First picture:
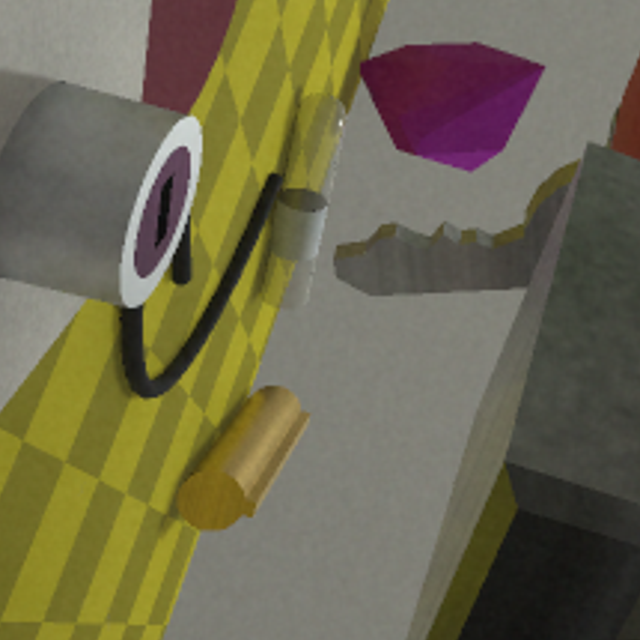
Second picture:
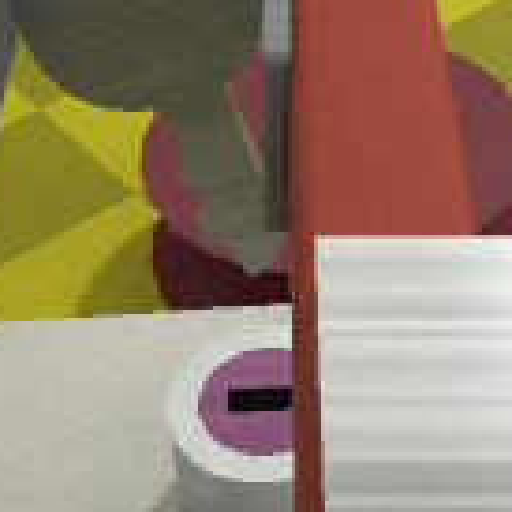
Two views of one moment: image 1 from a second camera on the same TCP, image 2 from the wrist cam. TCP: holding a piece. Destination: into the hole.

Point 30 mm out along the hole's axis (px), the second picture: x=238, y=141
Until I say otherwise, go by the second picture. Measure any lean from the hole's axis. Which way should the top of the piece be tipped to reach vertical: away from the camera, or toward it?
toward
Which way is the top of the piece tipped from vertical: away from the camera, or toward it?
away
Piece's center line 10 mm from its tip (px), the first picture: x=440, y=256
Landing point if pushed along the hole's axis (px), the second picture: x=274, y=399
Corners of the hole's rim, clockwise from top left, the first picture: x=173, y=171, x=166, y=234, x=153, y=250, x=161, y=187
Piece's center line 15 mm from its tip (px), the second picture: x=198, y=123
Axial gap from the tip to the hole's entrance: 1.65 cm
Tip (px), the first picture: x=336, y=261
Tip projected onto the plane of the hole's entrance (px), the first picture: x=162, y=217
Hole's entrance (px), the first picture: x=163, y=211
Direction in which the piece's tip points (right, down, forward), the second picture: [0.35, 0.88, 0.31]
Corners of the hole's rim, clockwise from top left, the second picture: x=228, y=390, x=306, y=385, x=307, y=409, x=227, y=413
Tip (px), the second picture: x=260, y=263
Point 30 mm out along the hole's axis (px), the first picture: x=472, y=289
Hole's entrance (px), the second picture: x=267, y=399
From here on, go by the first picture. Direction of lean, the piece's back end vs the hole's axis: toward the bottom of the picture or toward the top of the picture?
Up
